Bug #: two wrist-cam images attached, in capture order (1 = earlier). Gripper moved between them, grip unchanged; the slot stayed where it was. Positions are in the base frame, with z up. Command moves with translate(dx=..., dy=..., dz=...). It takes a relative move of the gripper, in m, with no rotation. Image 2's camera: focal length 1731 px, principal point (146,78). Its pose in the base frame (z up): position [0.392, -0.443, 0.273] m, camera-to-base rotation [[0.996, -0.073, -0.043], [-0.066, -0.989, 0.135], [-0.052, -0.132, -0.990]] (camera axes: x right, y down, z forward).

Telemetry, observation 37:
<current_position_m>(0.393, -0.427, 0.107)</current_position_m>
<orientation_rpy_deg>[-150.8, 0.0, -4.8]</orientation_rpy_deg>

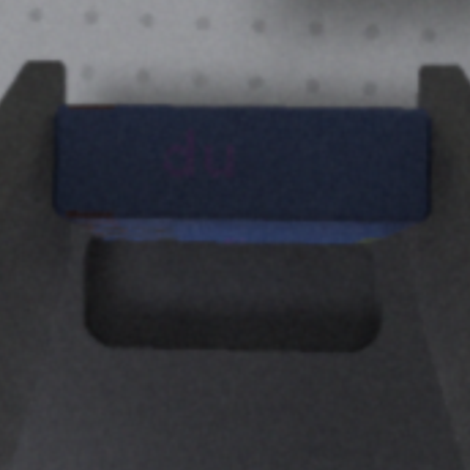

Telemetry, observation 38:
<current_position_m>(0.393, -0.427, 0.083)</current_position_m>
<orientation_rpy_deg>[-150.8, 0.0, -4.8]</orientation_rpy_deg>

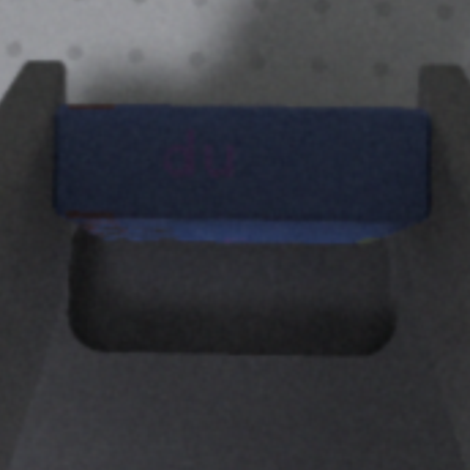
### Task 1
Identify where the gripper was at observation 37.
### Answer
(0.393, -0.427, 0.107)
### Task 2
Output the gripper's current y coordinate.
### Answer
-0.427
